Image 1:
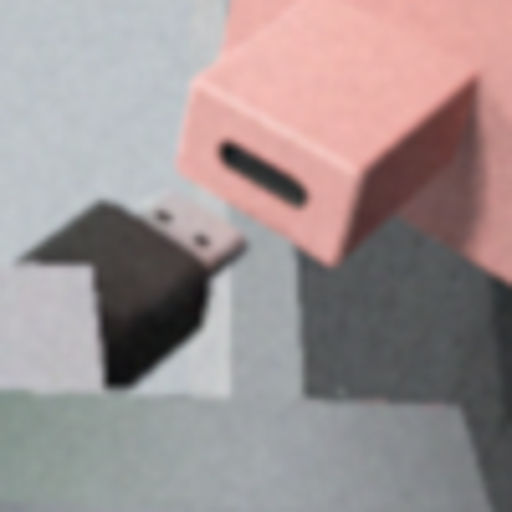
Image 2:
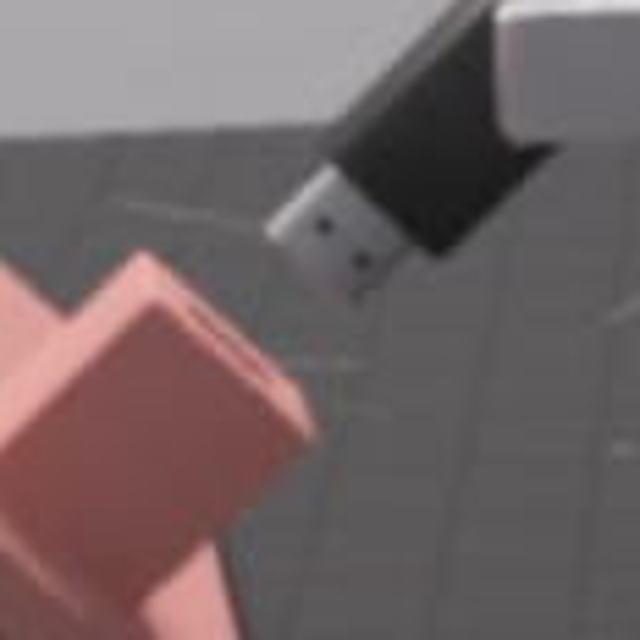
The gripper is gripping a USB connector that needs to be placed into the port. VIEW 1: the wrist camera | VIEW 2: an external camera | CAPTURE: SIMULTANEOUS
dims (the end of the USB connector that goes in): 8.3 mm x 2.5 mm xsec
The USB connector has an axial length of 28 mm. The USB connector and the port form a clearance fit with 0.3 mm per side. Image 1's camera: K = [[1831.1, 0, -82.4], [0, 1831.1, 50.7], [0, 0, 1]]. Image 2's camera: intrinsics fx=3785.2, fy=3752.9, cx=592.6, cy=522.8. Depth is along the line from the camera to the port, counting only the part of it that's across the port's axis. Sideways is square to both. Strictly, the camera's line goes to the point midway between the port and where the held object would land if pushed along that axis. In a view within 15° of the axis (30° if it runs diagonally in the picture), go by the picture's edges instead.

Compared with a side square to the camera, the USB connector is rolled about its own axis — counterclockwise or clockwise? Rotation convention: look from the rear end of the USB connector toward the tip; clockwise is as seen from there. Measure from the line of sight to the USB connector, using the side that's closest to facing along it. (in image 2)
Counterclockwise

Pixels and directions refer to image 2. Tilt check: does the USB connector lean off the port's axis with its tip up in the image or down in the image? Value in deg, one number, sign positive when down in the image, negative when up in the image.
+1

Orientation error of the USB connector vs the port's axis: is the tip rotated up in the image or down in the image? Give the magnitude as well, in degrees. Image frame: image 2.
Down, 1°
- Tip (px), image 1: [206, 220]
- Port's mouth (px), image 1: [262, 174]
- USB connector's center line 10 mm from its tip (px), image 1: [125, 283]
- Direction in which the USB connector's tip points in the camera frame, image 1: [0.69, -0.41, 0.60]
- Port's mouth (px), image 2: [230, 345]
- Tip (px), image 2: [307, 270]
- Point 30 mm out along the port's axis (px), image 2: [537, 49]
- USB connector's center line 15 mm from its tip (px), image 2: [459, 121]
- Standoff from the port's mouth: 7.7 mm
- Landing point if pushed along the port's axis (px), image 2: [230, 345]
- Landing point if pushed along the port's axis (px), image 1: [262, 174]
